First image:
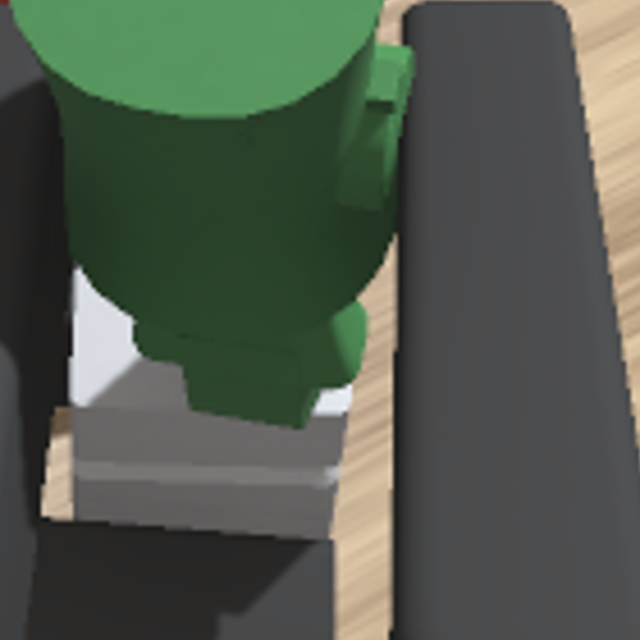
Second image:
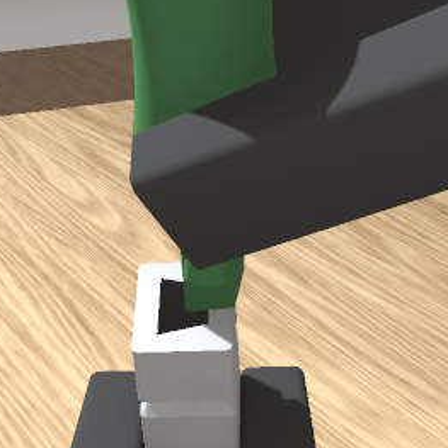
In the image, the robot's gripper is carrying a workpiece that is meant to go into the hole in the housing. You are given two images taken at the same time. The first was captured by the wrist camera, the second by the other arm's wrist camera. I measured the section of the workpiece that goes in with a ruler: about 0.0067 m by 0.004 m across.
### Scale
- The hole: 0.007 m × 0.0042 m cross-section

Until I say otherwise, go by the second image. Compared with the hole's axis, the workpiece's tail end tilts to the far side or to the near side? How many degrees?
5 degrees to the near side

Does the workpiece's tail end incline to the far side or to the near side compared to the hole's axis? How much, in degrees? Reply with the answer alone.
5 degrees to the near side

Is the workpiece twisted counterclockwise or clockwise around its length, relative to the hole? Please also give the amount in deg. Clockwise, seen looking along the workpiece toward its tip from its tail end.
10 degrees clockwise

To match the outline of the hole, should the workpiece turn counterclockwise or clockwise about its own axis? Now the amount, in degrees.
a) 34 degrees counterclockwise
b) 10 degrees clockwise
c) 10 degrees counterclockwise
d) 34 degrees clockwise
c

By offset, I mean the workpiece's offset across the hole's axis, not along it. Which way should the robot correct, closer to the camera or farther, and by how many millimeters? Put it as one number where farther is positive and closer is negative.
-2 mm
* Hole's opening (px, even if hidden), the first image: x=213, y=313
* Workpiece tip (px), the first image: x=256, y=375
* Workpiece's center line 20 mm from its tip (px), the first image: x=227, y=160
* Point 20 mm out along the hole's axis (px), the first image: x=228, y=84
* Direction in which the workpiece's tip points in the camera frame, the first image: [0.02, 0.51, 0.86]
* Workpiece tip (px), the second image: x=216, y=286
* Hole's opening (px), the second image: x=184, y=305
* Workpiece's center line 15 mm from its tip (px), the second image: x=209, y=152
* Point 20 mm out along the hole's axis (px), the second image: x=165, y=106
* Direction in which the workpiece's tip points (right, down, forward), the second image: [0.03, 0.69, 0.73]
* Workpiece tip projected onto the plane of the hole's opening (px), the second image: x=217, y=290
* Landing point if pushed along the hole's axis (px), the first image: x=256, y=379

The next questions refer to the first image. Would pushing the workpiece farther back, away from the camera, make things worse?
No

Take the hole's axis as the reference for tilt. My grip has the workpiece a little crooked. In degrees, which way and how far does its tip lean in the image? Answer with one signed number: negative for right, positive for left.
-5°
